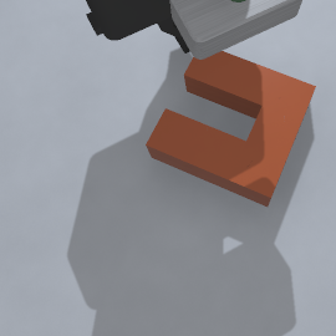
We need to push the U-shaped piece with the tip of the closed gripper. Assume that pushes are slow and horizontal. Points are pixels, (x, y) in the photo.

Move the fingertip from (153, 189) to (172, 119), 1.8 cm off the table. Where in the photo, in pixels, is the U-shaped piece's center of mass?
(238, 124)

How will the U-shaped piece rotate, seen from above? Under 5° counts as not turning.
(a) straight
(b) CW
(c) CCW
b
